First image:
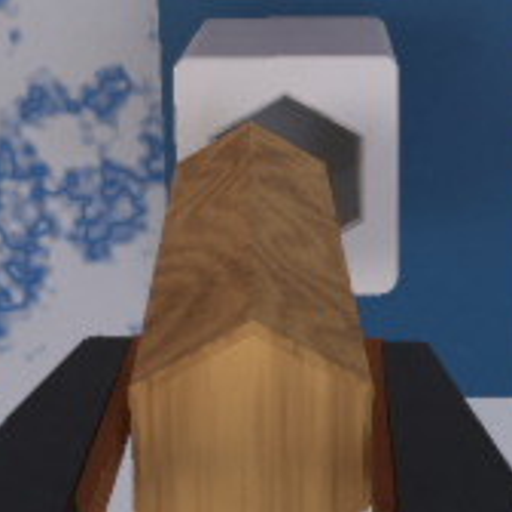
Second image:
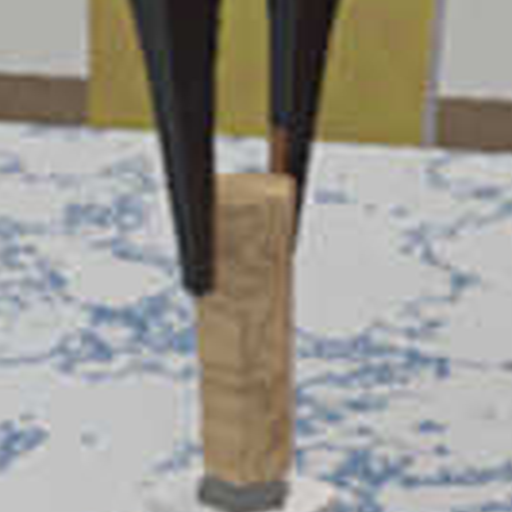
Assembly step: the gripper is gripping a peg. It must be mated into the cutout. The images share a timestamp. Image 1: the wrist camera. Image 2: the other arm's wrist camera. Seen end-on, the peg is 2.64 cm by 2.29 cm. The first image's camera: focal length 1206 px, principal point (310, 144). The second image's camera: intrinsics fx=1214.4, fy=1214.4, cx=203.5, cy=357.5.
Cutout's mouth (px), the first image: (287, 178)
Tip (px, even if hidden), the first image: (250, 202)
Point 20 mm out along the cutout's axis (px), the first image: (282, 217)
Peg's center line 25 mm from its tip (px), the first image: (250, 260)
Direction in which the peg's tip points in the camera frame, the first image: [-0.05, -0.26, 0.96]
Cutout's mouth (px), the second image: (242, 490)
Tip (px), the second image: (249, 462)
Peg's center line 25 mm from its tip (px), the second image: (247, 377)
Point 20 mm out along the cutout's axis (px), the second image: (245, 422)
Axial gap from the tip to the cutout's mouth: 5.3 mm
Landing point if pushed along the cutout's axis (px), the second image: (248, 480)
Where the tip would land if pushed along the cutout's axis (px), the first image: (252, 193)
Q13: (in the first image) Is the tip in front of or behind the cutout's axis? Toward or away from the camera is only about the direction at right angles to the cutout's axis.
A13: Behind
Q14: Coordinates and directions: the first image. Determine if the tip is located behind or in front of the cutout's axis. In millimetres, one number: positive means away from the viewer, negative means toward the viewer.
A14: +3.3
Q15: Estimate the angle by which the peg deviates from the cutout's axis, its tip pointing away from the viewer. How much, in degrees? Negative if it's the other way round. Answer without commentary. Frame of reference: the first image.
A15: -1
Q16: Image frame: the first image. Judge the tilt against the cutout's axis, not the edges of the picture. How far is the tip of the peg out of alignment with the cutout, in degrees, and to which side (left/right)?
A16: 4 degrees, left
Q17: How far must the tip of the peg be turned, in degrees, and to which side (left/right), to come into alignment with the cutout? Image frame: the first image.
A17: 4 degrees, right
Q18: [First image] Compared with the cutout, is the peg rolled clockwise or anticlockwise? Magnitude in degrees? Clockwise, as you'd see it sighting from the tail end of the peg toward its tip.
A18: 1° clockwise
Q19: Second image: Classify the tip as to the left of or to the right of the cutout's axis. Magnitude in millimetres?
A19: 1.4 mm right
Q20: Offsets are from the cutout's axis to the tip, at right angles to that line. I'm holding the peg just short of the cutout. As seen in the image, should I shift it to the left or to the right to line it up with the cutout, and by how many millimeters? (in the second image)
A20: To the left, 1.4 mm
